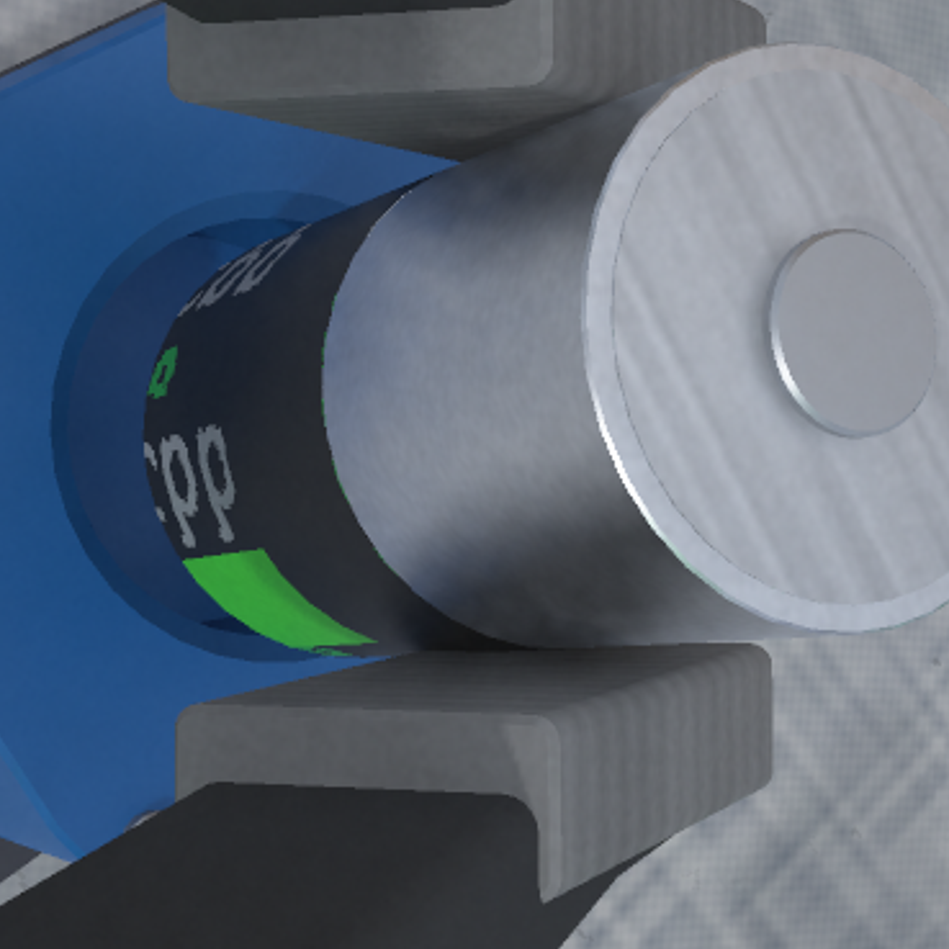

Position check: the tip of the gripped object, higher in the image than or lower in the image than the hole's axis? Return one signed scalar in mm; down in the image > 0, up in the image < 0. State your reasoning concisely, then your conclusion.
Tip at (357, 441), hole at (290, 426)
Gap along the axis ≈ 10.7 mm
Pushed straight in, it lands at (293, 442)
Its miss has a component of 16.1 px down in the image
Scale that way ≈ 12.48 px/mm
Offset = 16.1 / 12.48 = 1.3 mm
Answer: +1.3
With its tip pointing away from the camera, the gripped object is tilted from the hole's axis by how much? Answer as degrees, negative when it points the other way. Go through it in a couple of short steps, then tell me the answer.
Tip at (357, 441)
50 mm back along its center line: (730, 359)
If it were straight, that would be at (756, 434)
The difference has a component of 21.6 px closer to the camera
At about 13.52 px/mm, that's 21.6 / 13.52 = 1.6 mm
Its back end leans asin(1.6 / 50) = 2° that way, so its tip points farther from the camera
Answer: +2
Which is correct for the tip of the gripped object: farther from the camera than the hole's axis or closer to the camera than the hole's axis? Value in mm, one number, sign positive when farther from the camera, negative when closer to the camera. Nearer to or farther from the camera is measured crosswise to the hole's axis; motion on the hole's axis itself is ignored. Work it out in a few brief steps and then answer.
Tip at (357, 441), hole at (290, 426)
Gap along the axis ≈ 10.7 mm
Pushed straight in, it lands at (293, 442)
Its miss has a component of 3.3 px farther from the camera
Scale that way ≈ 11.76 px/mm
Offset = 3.3 / 11.76 = 0.3 mm
Answer: +0.3
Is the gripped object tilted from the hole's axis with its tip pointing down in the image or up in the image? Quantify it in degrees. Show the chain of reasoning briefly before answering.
Tip at (357, 441)
50 mm back along its center line: (730, 359)
If it were straight, that would be at (756, 434)
The difference has a component of 74.9 px up in the image
At about 16.9 px/mm, that's 74.9 / 16.9 = 4.4 mm
Its back end leans asin(4.4 / 50) = 5° that way, so its tip points down in the image
Answer: Down, 5°
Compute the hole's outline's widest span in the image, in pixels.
421 px
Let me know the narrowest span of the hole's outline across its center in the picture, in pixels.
396 px
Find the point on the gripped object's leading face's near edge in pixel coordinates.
(141, 447)
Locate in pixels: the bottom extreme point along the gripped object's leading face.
(370, 656)
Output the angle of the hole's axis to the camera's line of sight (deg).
26°
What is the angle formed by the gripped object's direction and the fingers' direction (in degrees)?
56°
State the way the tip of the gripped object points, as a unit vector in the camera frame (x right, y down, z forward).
[-0.65, 0.10, 0.76]
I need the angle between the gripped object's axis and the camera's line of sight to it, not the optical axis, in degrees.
26°
